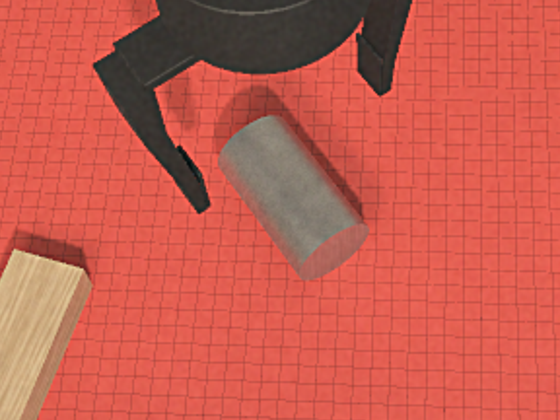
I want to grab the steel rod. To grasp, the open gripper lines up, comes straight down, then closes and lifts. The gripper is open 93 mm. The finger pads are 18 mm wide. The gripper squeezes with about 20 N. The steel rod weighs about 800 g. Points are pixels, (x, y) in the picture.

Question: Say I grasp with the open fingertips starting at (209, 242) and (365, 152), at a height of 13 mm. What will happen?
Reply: It's held firmly, and lifts cleanly.
